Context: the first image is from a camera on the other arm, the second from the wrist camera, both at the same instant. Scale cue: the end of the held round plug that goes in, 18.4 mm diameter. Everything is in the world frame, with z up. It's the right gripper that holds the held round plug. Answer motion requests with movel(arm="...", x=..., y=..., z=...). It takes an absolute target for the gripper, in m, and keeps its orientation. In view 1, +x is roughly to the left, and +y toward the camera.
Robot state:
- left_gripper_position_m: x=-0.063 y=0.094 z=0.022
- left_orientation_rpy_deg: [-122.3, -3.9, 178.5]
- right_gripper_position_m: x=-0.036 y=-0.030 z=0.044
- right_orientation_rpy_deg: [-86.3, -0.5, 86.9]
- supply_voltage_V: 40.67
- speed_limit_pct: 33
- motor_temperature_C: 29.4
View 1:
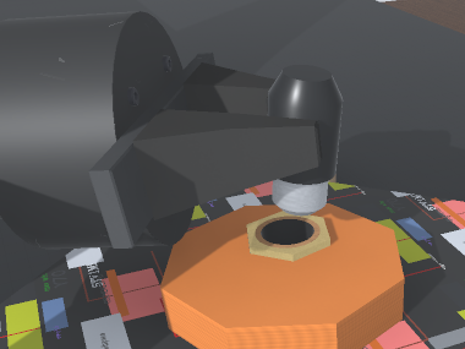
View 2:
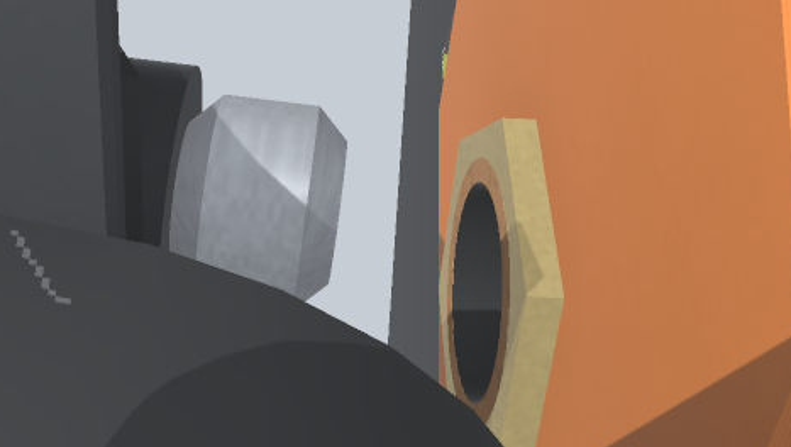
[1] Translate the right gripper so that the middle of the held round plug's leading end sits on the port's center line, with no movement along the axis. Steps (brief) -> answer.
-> Now at x=-0.036 y=-0.030 z=0.044
Move by x=0.005 y=-0.004 z=0.000
x: -0.036 + 0.005 = -0.031
y: -0.030 - 0.004 = -0.034
z: 0.044 + 0.000 = 0.044
Answer: movel(arm="right", x=-0.031, y=-0.034, z=0.044)
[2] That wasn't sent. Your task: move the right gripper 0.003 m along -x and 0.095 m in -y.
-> movel(arm="right", x=-0.039, y=-0.125, z=0.044)
